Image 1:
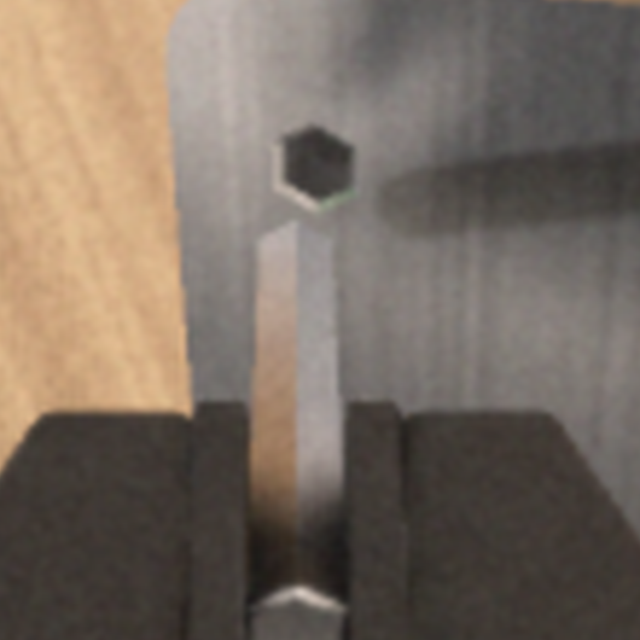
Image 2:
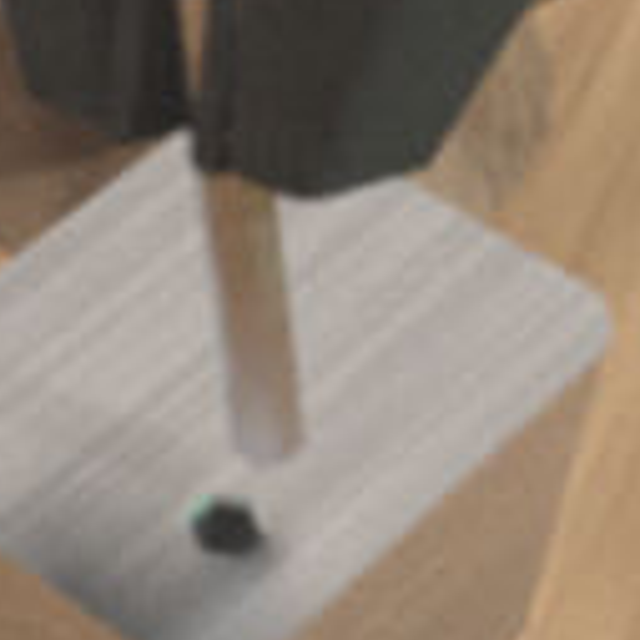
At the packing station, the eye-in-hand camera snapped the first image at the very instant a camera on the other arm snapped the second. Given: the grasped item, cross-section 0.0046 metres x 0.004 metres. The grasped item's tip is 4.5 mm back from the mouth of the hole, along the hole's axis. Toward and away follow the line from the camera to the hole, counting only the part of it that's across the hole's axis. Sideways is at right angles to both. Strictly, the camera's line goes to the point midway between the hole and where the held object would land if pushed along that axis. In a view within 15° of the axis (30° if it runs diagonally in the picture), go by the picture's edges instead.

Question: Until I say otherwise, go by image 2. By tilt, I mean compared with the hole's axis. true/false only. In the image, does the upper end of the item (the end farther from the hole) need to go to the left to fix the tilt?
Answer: false

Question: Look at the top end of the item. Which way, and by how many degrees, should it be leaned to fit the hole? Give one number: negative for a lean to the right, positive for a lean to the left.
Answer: -12.4°

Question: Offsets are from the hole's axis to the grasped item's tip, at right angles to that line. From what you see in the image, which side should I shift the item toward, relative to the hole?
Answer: The left

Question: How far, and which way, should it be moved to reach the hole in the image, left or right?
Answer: 2.0 mm left

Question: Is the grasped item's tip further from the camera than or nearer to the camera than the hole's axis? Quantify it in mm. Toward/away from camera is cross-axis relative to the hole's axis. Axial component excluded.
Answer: Further, 2.7 mm

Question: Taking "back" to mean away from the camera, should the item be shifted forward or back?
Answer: forward

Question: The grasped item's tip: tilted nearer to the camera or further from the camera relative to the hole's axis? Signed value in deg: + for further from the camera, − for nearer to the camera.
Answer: -6.4

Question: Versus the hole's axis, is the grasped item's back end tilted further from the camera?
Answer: Yes
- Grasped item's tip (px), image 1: (295, 254)
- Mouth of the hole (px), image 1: (315, 168)
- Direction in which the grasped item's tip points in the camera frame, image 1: [0.00, -0.56, 0.83]
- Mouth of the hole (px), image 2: (226, 524)
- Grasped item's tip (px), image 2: (269, 448)
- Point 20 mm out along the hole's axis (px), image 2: (258, 289)
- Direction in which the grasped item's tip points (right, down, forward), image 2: [0.20, 0.68, 0.71]
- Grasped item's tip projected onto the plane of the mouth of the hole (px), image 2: (262, 497)
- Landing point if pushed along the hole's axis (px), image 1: (313, 219)
